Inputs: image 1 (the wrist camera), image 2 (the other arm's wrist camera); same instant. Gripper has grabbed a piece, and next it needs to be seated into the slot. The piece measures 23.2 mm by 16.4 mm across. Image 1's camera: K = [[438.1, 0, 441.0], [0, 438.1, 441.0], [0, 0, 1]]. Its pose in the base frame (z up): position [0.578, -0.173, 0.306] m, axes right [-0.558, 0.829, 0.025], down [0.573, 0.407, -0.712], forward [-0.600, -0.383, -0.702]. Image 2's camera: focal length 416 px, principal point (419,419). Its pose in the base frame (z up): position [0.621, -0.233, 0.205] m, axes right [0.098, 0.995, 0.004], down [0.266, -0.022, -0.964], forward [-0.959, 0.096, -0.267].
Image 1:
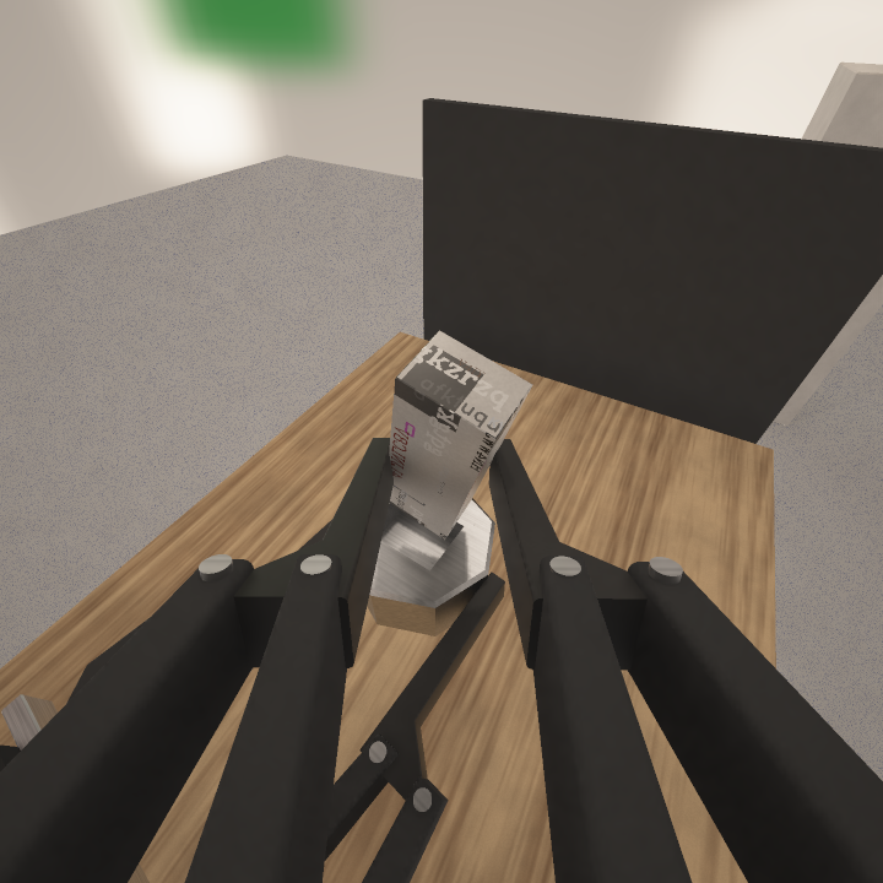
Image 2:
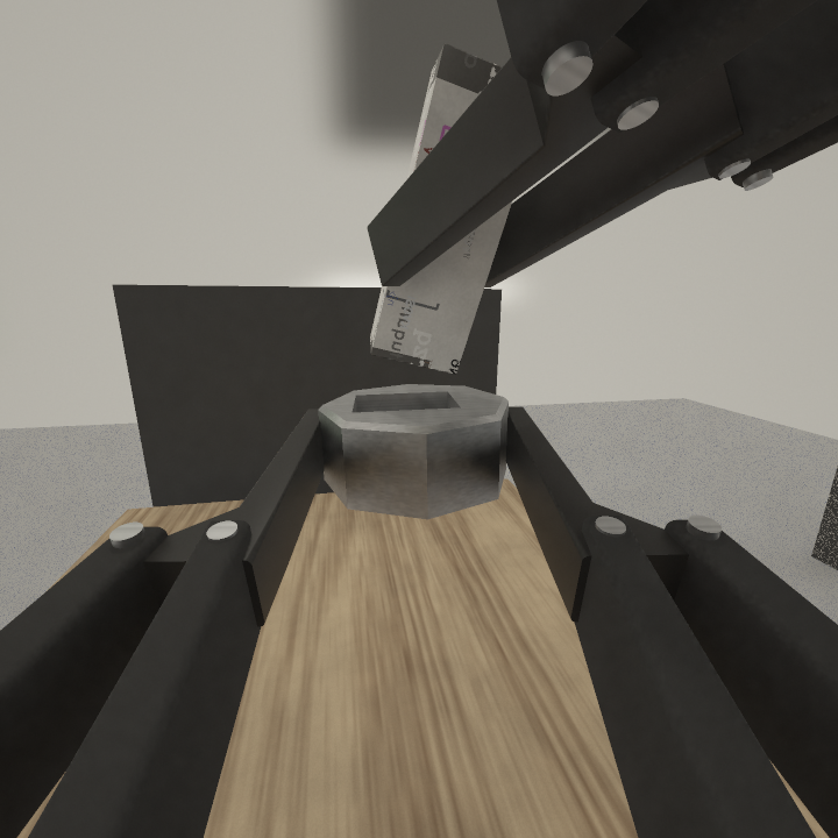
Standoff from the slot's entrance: 11.6 mm

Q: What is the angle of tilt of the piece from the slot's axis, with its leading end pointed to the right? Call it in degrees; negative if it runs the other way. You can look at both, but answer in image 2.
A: -16

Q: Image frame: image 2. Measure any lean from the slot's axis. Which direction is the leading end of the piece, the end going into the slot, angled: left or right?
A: left
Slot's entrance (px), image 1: (414,528)
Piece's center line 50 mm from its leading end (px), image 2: (466,154)

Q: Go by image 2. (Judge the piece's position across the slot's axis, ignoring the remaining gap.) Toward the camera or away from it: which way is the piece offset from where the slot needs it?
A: Away

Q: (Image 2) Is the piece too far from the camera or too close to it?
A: Too far from the camera, by 5.2 mm.
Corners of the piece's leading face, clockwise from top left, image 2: (369,338), (445,356), (455,374), (370,355)
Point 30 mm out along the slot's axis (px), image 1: (410,468)

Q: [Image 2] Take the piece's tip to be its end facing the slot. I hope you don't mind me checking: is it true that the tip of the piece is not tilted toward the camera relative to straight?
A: Yes

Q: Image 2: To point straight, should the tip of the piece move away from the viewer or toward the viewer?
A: toward
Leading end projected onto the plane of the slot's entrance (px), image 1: (429,521)
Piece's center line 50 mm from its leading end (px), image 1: (453,420)
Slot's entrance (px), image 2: (404,401)

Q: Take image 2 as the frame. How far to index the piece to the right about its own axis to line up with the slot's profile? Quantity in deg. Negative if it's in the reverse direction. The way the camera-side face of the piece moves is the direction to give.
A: -3
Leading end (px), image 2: (411,356)
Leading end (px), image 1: (428,500)
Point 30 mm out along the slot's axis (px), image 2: (400,286)
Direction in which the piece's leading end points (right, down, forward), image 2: [-0.27, 0.88, 0.38]
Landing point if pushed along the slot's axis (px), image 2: (412,396)

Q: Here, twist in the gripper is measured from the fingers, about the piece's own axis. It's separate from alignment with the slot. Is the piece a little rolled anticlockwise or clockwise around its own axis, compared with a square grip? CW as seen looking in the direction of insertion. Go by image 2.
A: Clockwise
